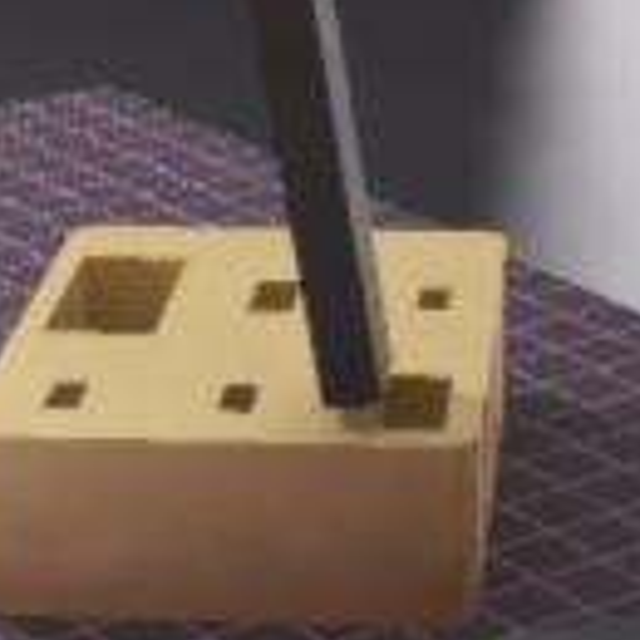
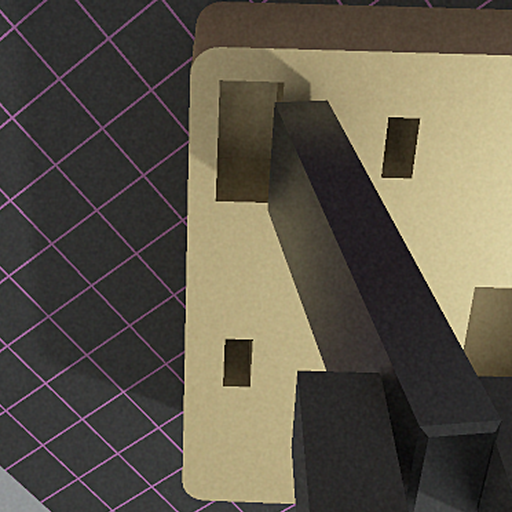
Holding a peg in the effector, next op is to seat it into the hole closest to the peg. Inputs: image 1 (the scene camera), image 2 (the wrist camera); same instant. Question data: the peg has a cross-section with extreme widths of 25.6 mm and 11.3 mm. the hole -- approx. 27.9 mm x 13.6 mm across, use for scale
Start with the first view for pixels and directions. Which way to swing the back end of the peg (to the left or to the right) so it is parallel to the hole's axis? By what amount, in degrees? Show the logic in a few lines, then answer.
Tip at [359, 388]
50 mm back along its center line: [312, 121]
If it were straight, that would be at [355, 124]
The difference has a component of 43.4 px to the left
At about 5.57 px/mm, that's 43.4 / 5.57 = 7.8 mm
Its back end leans asin(7.8 / 50) = 9° that way, so its tip points to the right
So: 9° right
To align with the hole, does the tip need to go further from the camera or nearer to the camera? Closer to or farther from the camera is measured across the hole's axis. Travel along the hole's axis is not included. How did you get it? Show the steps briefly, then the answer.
The first view: tip at [359, 388], hole at [413, 402]
The second view: tip at [295, 154], hole at [248, 143]
Let g be the gap along the axis, d the offset away from the first view's camera, and s the offset to the right in the first view
s ≈ -10.1 mm
In the first view it looks 2.6 mm out along the axis: 0.93 g + 0.37 d = 2.6
In the second view it looks 2.7 mm out along the axis: 0.37 g + 0.93 d + 0.01 s = 2.7
Solving: g = 1.9 mm, d = 2.3 mm
So: nearer
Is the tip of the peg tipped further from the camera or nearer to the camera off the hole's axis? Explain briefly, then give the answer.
If it were straight, the peg would be seen about 69° from end-on
It's seen about 75° from end-on
Its back end leans 75 - 69 = 6° further from the camera, so its tip points nearer to the camera
So: nearer
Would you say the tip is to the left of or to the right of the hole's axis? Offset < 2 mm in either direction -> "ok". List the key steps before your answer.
Tip at [359, 388], hole at [413, 402]
Gap along the axis ≈ 1.9 mm
Pushed straight in, it lands at [359, 398]
Its miss has a component of 53.5 px to the left
Scale that way ≈ 5.32 px/mm
Offset = 53.5 / 5.32 = 10.1 mm
So: left
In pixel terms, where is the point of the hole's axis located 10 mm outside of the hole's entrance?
[412, 351]
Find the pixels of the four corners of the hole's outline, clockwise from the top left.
[383, 374], [454, 375], [444, 430], [370, 429]
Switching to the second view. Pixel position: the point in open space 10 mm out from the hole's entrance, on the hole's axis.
[249, 161]
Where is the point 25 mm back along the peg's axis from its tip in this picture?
[321, 212]
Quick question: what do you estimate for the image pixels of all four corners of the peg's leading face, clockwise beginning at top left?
[278, 104], [321, 103], [311, 200], [271, 202]
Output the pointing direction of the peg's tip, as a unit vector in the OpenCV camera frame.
[-0.12, -0.59, 0.80]
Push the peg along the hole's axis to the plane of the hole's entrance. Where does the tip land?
[295, 150]
